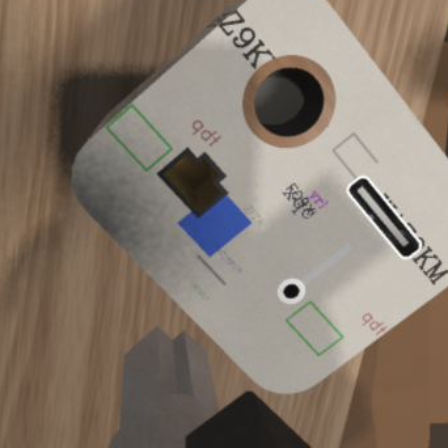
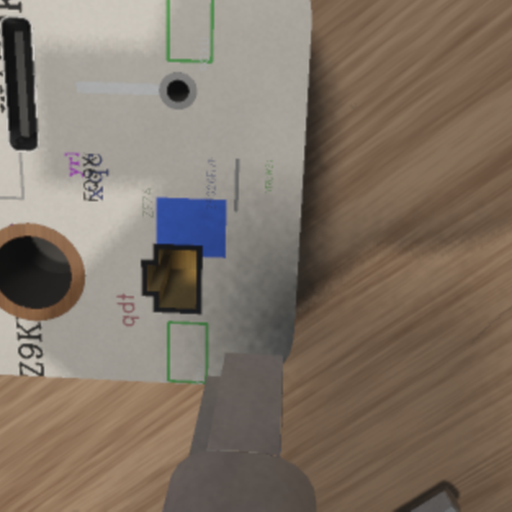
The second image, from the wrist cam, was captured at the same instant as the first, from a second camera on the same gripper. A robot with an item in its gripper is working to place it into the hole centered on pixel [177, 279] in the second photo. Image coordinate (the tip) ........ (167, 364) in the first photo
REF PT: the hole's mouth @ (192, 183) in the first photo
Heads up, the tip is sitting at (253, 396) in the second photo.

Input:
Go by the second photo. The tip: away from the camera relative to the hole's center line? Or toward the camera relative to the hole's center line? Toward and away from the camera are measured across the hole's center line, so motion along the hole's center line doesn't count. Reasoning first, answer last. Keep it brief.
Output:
The second photo: tip at (253, 396), hole at (177, 279)
The first photo: tip at (167, 364), hole at (192, 183)
Let g be the gap along the axis, d the offset away from the second photo's camera, and s the offset to the right in the second photo
s ≈ 13.2 mm
In the second photo it looks 10.6 mm out along the axis: 0.5 g + 0.86 d - 0.1 s = 10.6
In the first photo it looks 25.4 mm out along the axis: 0.32 g - 0.86 d + 0.4 s = 25.4
Solving: g = 39.1 mm, d = -8.9 mm
Answer: toward

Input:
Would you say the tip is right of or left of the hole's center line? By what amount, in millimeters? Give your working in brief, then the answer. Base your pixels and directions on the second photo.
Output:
Tip at (253, 396), hole at (177, 279)
Gap along the axis ≈ 39.2 mm
Pushed straight in, it lands at (254, 245)
Its miss has a component of 71.7 px right
Scale that way ≈ 5.42 px/mm
Offset = 71.7 / 5.42 = 13.2 mm
Answer: 13.2 mm right
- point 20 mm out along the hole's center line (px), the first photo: (199, 218)
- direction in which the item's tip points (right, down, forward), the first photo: [-0.08, -0.16, 0.98]
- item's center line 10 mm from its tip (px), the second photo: (246, 465)
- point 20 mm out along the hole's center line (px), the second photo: (160, 345)
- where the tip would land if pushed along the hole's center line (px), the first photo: (167, 245)
